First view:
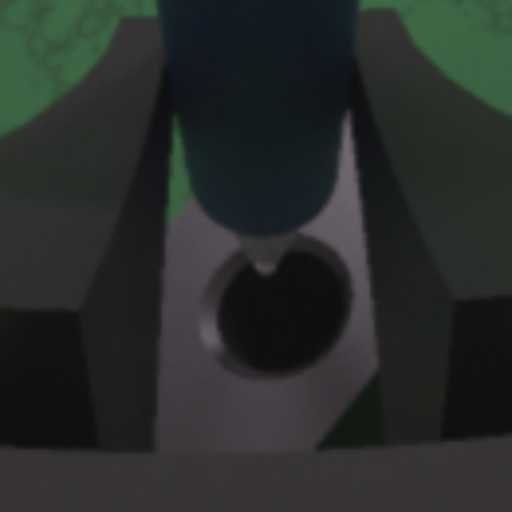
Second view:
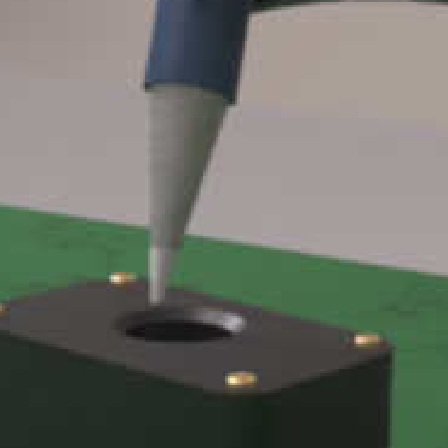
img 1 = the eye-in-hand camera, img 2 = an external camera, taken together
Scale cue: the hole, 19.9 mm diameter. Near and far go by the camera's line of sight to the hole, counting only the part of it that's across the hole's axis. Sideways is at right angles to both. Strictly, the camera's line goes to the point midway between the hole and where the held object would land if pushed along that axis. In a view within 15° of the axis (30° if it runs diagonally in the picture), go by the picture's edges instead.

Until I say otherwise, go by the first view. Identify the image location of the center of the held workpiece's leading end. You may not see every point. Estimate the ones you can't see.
[265, 268]

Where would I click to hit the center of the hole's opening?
[274, 304]

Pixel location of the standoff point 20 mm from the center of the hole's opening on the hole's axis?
[218, 250]

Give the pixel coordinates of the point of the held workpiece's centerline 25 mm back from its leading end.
[264, 209]

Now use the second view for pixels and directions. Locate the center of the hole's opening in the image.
[179, 324]

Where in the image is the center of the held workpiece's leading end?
[155, 303]

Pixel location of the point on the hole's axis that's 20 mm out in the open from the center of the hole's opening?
[180, 216]

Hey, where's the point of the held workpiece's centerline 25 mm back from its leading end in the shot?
[177, 168]

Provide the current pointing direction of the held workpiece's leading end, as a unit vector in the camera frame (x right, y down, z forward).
[-0.13, 0.98, -0.13]

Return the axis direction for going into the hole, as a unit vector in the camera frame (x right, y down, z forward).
[-0.05, 0.97, 0.25]

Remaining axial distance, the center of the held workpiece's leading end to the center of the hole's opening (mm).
3.8 mm

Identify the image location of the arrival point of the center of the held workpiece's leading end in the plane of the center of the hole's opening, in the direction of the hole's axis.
[155, 324]

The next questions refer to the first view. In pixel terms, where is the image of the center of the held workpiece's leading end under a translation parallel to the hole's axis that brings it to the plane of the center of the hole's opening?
[275, 278]

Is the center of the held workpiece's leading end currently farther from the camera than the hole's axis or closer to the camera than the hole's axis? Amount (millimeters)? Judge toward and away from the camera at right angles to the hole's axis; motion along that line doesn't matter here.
3.2 mm farther

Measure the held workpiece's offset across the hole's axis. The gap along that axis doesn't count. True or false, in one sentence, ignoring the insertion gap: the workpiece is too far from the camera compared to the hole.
True, it is too far from the camera.

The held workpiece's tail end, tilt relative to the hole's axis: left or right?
right

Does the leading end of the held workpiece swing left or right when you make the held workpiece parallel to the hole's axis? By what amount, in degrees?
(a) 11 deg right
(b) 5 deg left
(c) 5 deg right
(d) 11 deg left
a

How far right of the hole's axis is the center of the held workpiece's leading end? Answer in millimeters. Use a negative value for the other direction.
2.8

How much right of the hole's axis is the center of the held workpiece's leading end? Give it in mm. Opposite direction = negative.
2.8

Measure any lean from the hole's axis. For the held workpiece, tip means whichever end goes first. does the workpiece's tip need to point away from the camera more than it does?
no

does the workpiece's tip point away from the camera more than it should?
yes

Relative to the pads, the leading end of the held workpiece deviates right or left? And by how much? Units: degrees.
0 deg

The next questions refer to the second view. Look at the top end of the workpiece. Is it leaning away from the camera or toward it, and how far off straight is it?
Away from the camera, 21 degrees

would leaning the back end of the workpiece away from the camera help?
no
